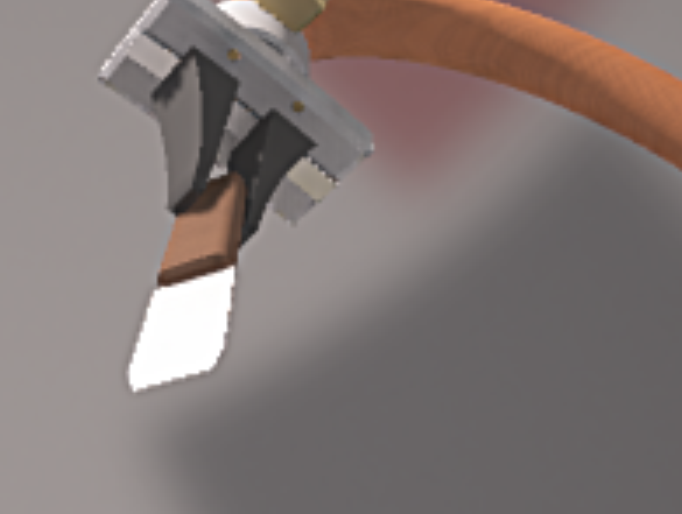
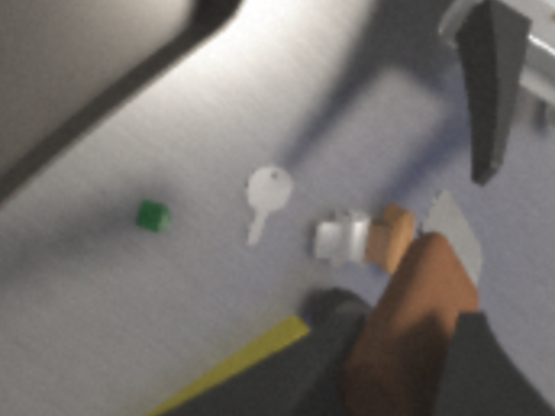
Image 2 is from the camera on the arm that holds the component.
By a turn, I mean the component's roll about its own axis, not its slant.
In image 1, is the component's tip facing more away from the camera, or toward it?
toward
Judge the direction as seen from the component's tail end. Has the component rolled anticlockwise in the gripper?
yes
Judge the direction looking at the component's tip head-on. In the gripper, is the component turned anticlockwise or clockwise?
clockwise
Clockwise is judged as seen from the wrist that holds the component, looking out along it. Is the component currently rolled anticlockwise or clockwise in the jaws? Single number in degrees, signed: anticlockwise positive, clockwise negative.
29
